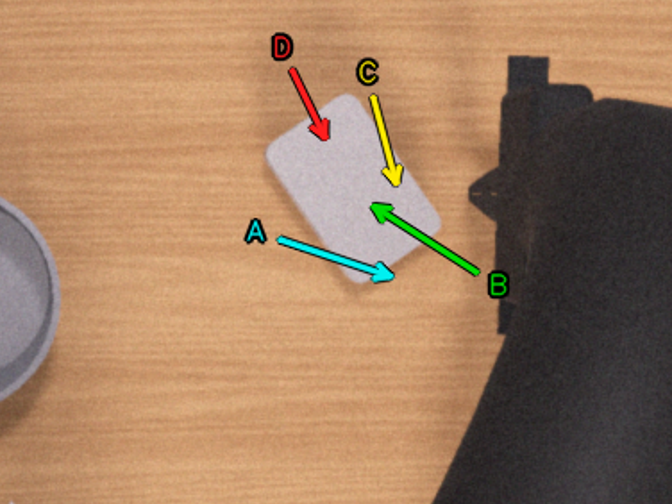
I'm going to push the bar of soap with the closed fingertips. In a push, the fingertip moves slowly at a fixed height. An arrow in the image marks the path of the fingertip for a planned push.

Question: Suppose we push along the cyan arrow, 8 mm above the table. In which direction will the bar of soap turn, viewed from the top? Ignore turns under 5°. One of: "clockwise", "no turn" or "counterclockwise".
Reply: counterclockwise
